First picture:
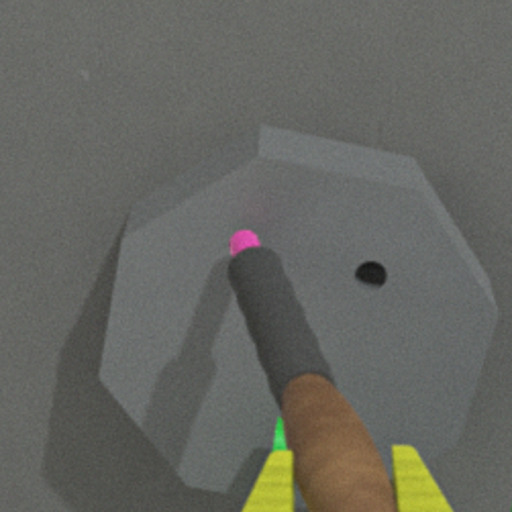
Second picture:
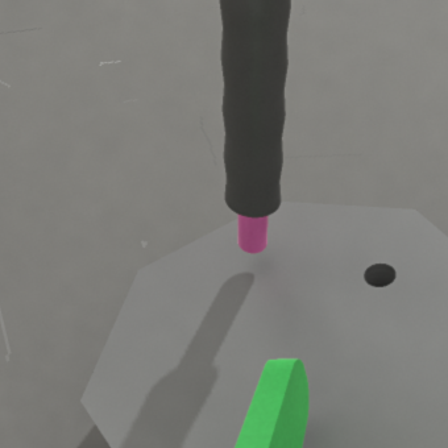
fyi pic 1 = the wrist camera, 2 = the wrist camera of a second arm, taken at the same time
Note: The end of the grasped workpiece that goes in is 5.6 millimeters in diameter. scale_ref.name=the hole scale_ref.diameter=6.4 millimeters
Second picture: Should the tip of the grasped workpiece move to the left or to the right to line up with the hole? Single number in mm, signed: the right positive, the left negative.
+22.9
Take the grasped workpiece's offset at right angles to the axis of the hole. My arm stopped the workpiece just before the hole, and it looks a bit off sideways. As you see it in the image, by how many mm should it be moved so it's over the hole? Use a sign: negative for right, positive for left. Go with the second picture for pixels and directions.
-22.9 mm
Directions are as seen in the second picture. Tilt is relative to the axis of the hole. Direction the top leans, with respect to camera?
Toward the camera.
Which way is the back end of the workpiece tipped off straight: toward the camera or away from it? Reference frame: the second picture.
The back end is tipped toward the camera.
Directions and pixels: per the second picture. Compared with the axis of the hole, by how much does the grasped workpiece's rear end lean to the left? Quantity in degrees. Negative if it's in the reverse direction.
-12
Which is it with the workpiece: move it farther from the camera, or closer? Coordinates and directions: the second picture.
Move it closer to the camera, 11.2 mm.
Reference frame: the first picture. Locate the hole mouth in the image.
[370, 276]
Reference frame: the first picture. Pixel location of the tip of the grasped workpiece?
[243, 243]
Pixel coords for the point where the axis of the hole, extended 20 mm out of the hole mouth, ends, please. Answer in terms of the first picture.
[375, 323]
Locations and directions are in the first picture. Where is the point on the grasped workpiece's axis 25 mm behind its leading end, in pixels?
[268, 304]
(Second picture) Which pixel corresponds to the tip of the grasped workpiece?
[252, 243]
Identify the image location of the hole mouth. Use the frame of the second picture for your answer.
[380, 275]
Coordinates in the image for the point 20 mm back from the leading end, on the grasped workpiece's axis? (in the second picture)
[253, 164]
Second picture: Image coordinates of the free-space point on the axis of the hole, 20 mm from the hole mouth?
[371, 197]
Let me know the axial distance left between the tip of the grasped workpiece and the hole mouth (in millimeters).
3.6
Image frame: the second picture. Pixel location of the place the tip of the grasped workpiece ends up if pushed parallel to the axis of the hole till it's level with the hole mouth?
[256, 256]
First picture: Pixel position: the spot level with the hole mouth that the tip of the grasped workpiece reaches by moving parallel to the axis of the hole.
[244, 235]
